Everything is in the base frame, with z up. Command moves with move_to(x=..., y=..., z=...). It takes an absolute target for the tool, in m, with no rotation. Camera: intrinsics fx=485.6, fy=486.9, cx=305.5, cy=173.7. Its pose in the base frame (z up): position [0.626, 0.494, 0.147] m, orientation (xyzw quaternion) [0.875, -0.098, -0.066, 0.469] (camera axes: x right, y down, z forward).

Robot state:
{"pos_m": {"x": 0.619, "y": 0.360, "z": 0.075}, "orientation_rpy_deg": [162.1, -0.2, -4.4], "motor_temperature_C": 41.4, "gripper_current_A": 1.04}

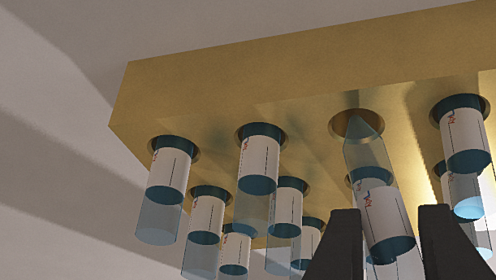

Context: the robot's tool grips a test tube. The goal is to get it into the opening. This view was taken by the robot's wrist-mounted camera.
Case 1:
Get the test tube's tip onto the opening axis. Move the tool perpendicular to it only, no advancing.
move_to(x=0.619, y=0.354, z=0.075)

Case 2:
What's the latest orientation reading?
[162.1, -0.2, -4.4]

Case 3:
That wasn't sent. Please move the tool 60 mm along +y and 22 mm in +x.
move_to(x=0.641, y=0.420, z=0.075)
